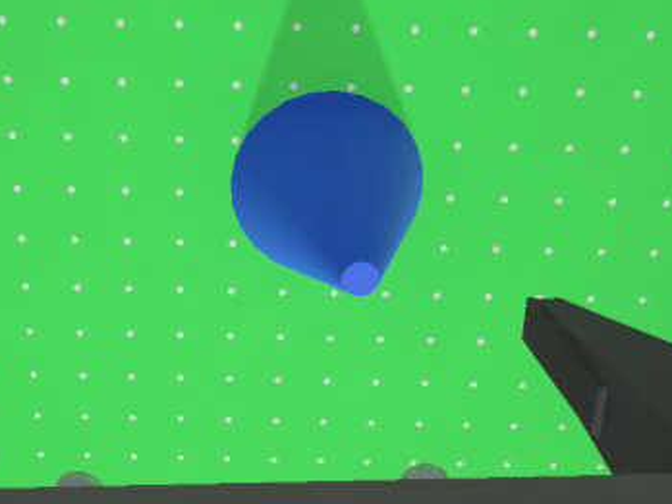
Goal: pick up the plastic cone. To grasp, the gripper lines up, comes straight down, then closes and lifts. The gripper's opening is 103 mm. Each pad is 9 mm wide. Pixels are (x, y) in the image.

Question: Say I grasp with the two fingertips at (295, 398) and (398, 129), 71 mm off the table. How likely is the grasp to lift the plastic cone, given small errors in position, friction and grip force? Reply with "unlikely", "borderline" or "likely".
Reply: likely
